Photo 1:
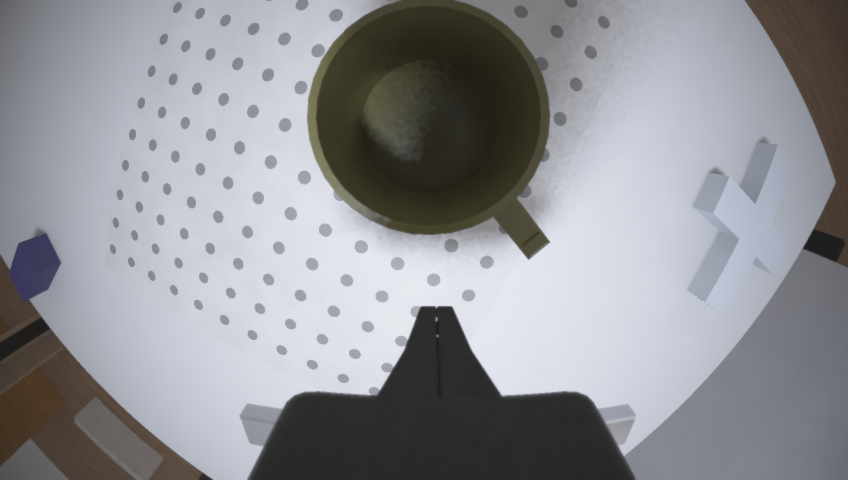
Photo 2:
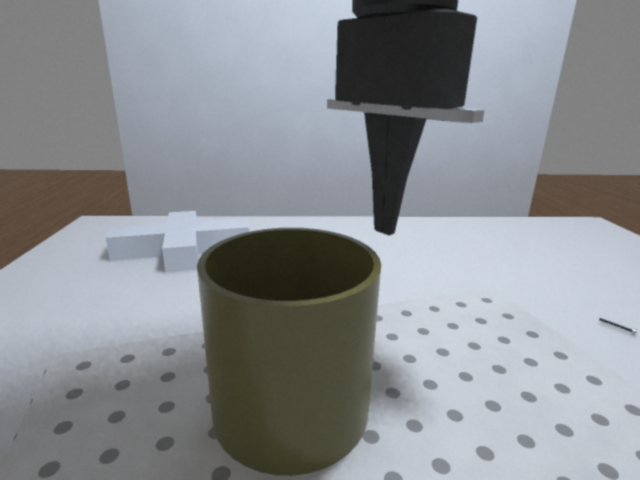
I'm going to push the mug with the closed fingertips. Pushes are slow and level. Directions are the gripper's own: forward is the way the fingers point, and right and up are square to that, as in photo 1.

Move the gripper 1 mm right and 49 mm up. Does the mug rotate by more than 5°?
No

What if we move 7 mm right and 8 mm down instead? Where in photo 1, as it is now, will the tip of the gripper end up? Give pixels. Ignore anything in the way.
(452, 327)

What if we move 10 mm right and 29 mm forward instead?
(456, 284)

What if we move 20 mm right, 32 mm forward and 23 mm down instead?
(474, 322)

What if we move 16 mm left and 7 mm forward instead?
(399, 303)
